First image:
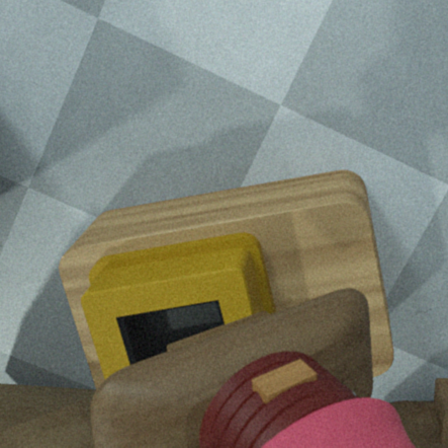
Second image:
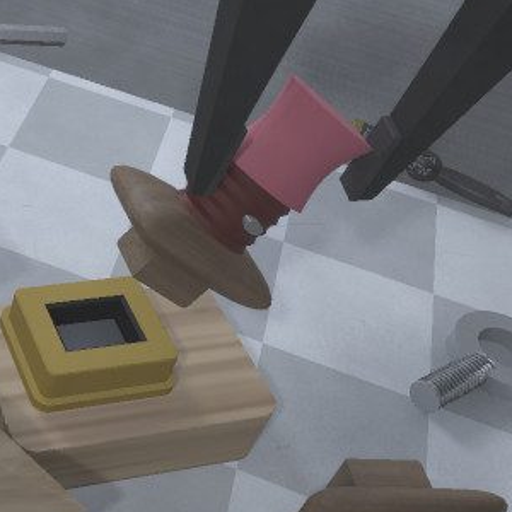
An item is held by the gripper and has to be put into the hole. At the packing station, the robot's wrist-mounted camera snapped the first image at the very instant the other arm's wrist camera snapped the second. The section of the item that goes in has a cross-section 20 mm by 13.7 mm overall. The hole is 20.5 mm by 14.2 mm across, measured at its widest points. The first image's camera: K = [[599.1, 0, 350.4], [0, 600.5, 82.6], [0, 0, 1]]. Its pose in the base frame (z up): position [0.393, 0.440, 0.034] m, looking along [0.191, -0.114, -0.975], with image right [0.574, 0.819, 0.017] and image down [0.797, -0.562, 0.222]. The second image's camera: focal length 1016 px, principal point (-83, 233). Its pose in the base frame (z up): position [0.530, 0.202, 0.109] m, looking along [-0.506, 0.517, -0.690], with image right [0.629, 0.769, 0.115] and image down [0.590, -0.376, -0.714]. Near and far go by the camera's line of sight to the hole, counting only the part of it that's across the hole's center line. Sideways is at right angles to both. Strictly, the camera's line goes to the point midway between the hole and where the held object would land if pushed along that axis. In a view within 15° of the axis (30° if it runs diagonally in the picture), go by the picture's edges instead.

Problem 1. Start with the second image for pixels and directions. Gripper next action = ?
Swing the item's tail end 26 degrees left and 24 degrees toward the camera, pivoting on its tip. Twist it 9 degrees counterclockwise, as seen from its tail end. Shift the item 8.5 mm left and 9.9 mm toward the camera. Then guide it straight in.

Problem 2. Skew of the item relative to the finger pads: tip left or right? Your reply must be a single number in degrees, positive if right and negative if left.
-33
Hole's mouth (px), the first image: (176, 341)
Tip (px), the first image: (219, 359)
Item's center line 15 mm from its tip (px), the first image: (252, 396)
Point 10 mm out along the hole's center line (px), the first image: (162, 373)
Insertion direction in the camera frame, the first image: [-0.02, -0.22, 0.97]
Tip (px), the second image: (149, 276)
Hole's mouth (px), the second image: (95, 322)
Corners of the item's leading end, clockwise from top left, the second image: (116, 244), (165, 275), (182, 308), (132, 277)
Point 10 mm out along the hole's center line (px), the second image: (105, 296)
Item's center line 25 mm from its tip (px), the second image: (224, 209)
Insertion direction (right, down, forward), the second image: [-0.11, 0.71, 0.69]
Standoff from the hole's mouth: 12.4 mm
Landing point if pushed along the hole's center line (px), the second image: (136, 308)
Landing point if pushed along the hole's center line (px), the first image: (230, 320)
